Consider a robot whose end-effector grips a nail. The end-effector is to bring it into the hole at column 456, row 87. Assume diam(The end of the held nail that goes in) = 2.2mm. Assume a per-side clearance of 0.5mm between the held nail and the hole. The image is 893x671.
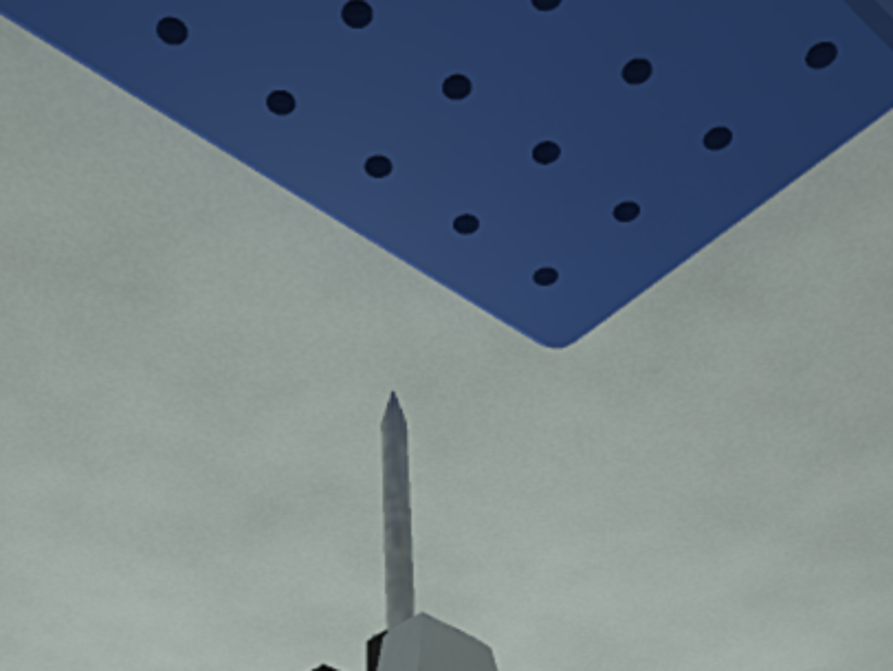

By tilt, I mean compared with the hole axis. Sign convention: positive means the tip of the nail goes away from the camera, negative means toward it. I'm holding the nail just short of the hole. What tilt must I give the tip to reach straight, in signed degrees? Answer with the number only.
5
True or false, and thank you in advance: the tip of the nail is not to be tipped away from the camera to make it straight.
False
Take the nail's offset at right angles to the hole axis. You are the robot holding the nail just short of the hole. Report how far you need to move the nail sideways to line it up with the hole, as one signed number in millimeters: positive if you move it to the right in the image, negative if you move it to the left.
+6.8 mm
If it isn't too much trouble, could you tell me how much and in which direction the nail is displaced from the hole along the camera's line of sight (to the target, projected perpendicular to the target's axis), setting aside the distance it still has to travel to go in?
1.0 mm away from the camera
